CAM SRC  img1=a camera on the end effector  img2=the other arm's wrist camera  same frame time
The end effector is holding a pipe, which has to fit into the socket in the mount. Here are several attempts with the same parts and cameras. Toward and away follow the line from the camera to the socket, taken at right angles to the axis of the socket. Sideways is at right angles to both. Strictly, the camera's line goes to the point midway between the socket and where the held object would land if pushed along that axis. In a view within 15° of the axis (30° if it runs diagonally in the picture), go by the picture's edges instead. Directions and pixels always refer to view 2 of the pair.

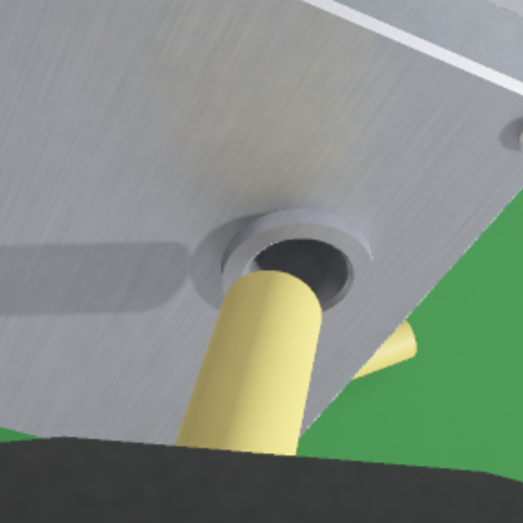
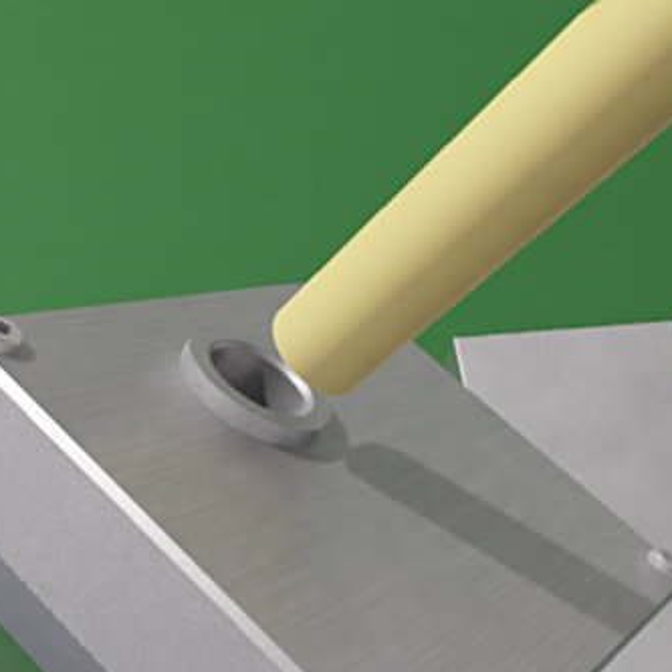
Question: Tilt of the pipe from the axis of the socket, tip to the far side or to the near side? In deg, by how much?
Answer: far side, 13.4°
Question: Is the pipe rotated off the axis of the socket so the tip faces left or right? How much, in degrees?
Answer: left, 12.3°
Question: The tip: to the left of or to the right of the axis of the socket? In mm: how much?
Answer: right, 4.9 mm

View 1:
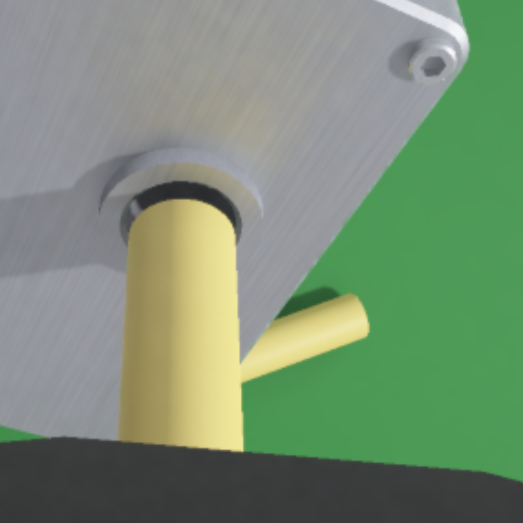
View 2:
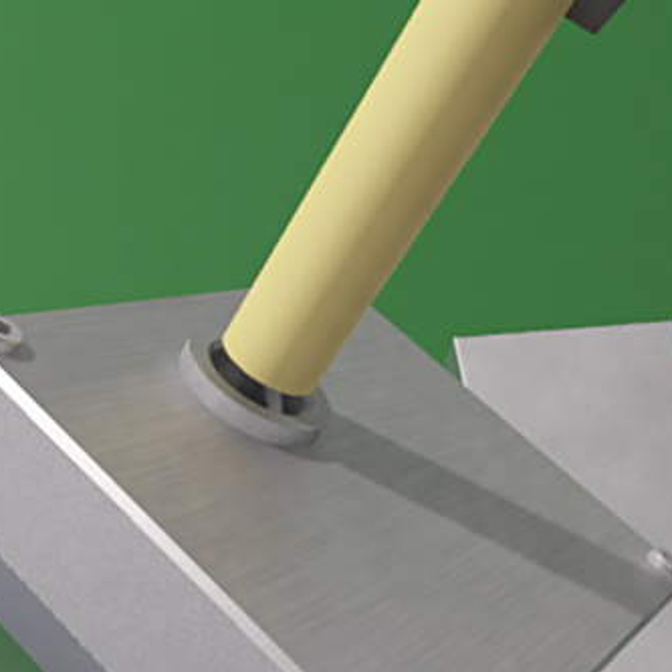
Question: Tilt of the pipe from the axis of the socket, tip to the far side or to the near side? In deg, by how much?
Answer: 0.0°
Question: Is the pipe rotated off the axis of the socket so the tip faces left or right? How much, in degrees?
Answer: 0.0°
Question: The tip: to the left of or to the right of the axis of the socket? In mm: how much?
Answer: left, 0.2 mm

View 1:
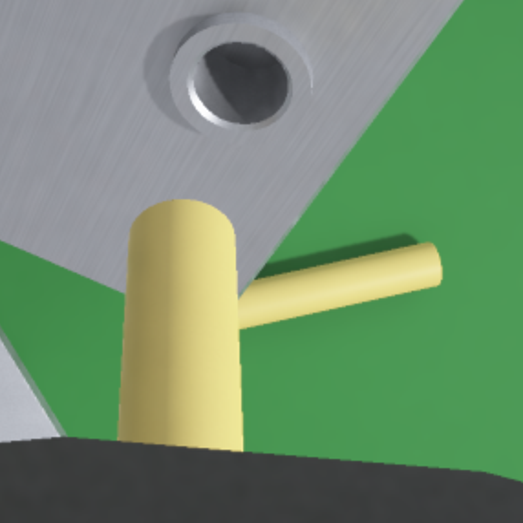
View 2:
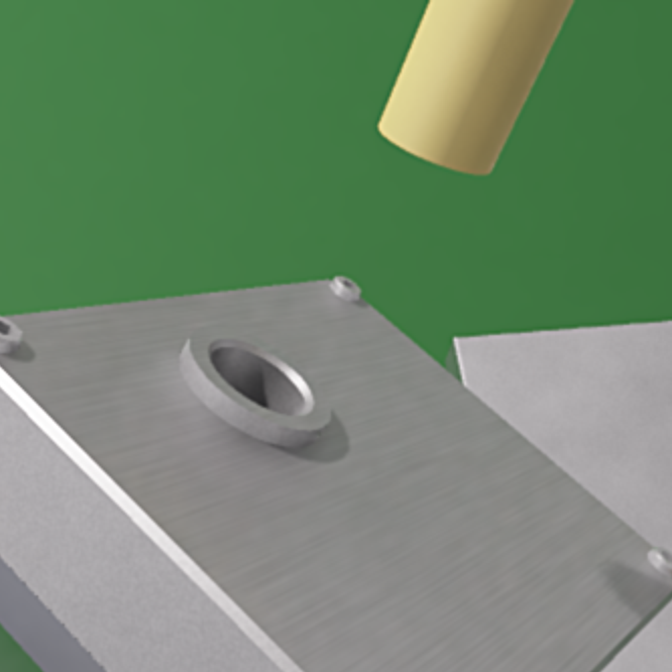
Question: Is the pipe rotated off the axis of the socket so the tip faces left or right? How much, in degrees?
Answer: right, 9.4°
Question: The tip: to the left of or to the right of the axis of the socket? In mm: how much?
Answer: right, 3.4 mm

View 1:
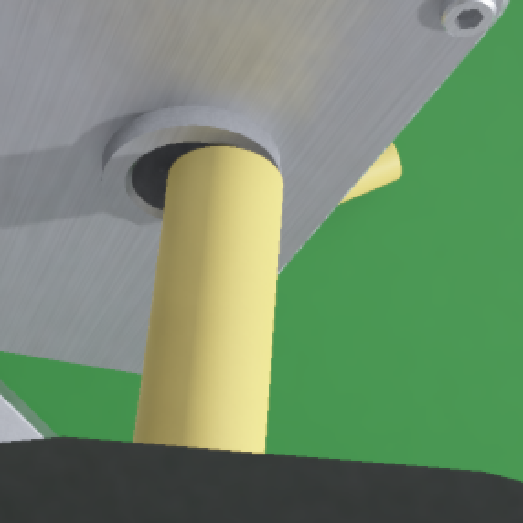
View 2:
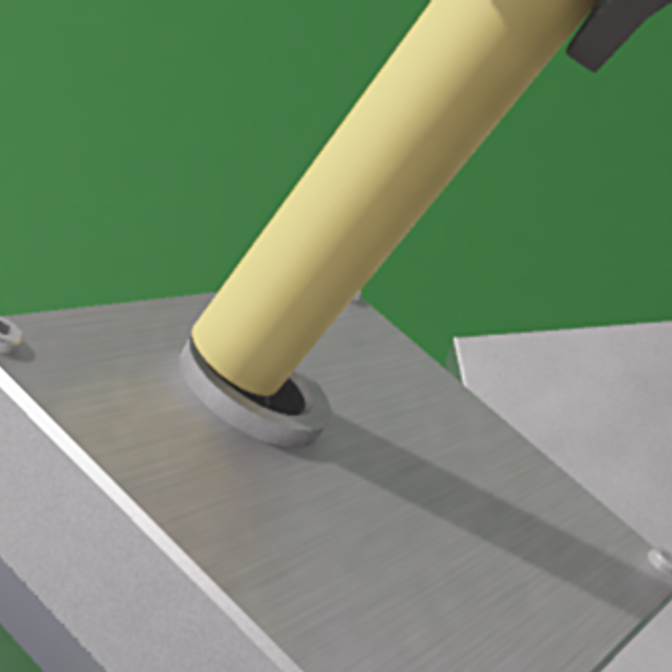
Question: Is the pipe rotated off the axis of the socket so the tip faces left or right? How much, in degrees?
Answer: left, 6.2°
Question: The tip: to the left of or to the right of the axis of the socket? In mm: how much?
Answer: left, 4.8 mm
